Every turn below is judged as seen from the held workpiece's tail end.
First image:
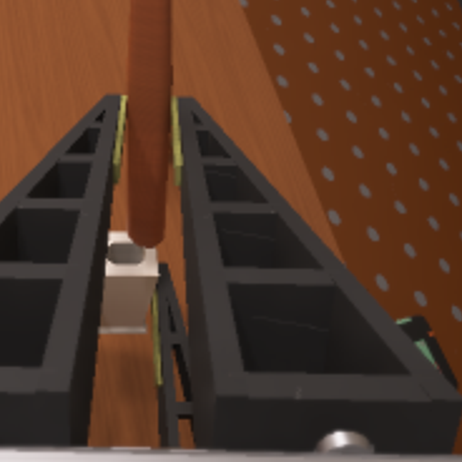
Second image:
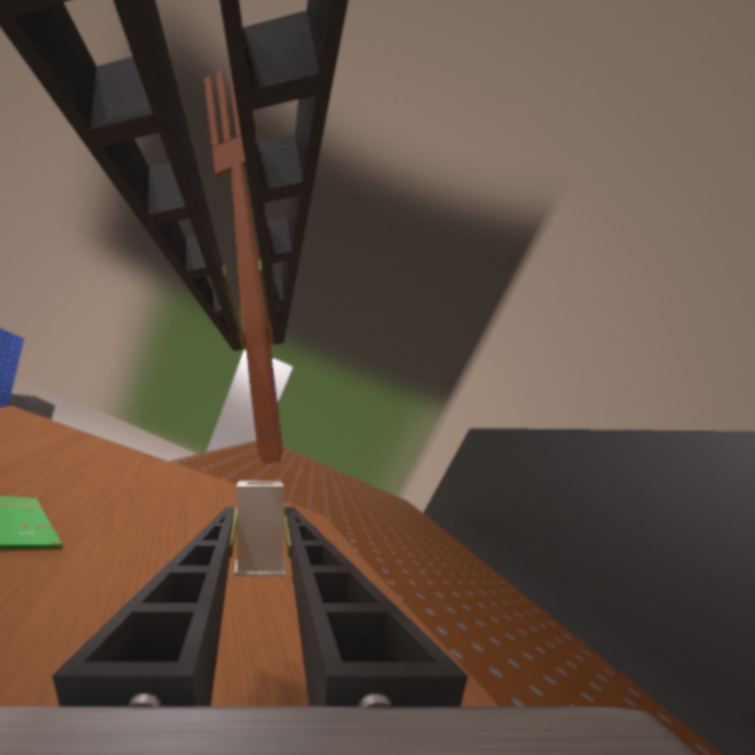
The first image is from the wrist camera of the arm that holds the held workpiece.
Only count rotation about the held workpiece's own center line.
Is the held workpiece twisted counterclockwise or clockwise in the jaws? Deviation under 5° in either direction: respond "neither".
clockwise
